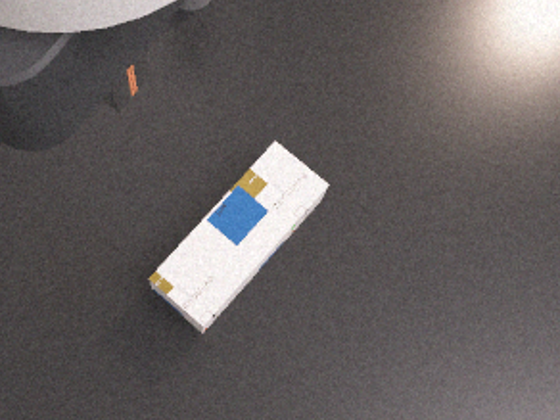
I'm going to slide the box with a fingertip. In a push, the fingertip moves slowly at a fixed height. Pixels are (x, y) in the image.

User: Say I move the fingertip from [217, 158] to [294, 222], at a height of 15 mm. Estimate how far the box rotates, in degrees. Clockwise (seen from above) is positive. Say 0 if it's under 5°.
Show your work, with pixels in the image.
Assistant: In the image, it goes mostly right.
The center of mass is at [238, 238].
The push's line passes above the center of mass.
Pushing right, above the center of mass, turns it clockwise.
Answer: 40
